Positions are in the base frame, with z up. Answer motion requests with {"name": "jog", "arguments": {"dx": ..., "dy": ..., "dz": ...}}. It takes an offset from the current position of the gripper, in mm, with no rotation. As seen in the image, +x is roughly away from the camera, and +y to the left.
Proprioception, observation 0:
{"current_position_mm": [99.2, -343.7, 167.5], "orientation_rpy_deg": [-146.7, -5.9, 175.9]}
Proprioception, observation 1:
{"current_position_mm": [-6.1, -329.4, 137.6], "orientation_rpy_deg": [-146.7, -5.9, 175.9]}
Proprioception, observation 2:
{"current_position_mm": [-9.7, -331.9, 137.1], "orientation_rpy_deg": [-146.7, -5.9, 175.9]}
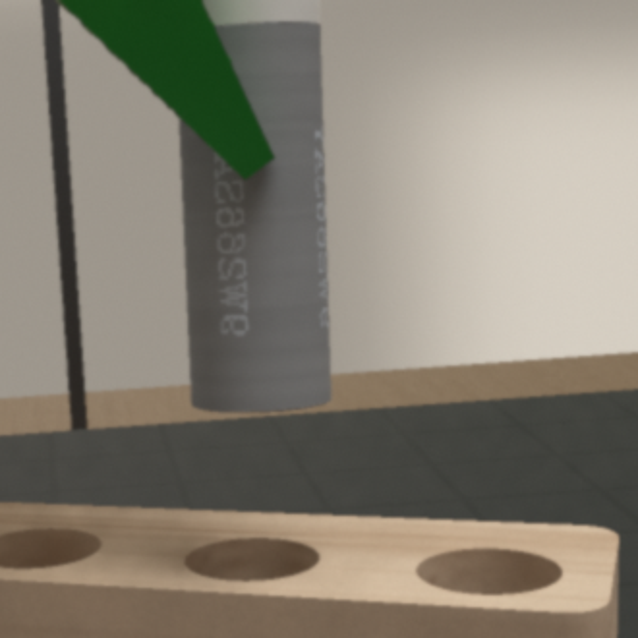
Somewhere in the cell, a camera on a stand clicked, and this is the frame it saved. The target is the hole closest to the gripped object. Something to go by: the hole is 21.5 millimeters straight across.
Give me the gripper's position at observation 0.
[99.2, -343.7, 167.5]
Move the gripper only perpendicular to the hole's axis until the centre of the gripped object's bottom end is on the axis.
{"name": "jog", "arguments": {"dx": 6.6, "dy": 1.9, "dz": 0.0}}
